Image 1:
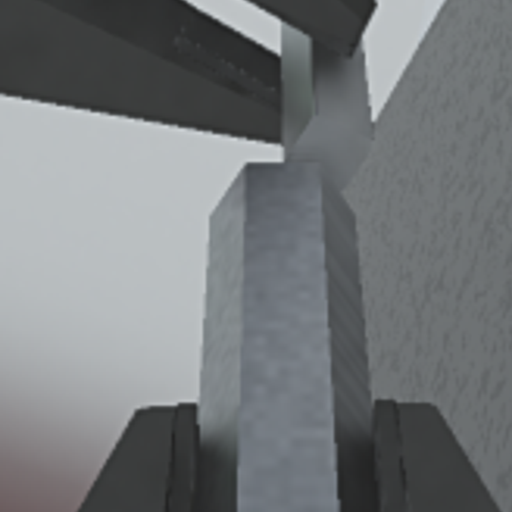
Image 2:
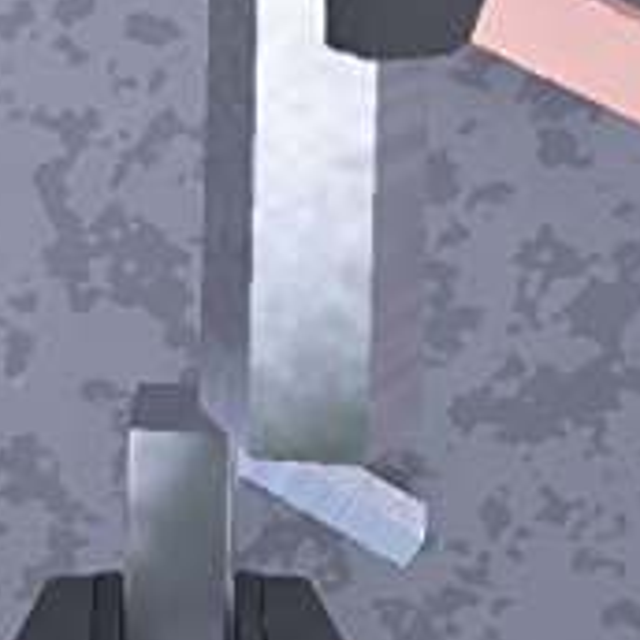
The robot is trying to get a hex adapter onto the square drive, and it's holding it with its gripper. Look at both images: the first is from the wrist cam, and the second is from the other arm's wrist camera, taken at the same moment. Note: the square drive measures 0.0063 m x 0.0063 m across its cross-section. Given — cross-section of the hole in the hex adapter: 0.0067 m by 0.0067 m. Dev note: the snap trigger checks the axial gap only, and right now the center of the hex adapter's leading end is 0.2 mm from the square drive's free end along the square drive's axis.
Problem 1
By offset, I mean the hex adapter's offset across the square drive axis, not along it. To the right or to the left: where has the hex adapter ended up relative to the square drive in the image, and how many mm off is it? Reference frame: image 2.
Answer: To the right, 7.4 mm
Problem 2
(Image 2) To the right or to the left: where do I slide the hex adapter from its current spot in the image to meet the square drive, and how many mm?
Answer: To the left, 7.4 mm
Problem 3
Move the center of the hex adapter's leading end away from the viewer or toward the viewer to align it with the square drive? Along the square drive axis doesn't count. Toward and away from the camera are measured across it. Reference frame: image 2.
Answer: Away
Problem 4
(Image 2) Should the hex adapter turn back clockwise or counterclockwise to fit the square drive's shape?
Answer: counterclockwise
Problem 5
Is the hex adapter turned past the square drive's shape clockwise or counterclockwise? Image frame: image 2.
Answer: clockwise
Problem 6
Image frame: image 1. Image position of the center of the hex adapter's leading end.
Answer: (282, 212)
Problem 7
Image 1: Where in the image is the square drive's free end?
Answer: (328, 154)
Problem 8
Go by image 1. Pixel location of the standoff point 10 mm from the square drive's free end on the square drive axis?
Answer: (333, 233)
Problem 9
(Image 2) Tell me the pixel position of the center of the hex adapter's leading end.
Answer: (309, 418)
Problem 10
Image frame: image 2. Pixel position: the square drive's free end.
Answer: (185, 408)
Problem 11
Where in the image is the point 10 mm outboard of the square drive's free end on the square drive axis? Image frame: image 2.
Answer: (189, 241)
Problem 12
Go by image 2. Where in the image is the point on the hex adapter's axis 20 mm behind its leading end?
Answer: (317, 80)
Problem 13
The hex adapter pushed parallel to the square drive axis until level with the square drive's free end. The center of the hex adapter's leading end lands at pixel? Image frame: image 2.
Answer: (309, 421)
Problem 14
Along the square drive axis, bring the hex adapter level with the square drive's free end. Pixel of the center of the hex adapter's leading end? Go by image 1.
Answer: (282, 211)
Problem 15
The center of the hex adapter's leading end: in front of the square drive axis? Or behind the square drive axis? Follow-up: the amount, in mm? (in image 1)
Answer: Behind, 6.1 mm
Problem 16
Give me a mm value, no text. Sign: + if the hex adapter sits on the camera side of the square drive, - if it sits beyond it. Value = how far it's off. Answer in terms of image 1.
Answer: -6.1
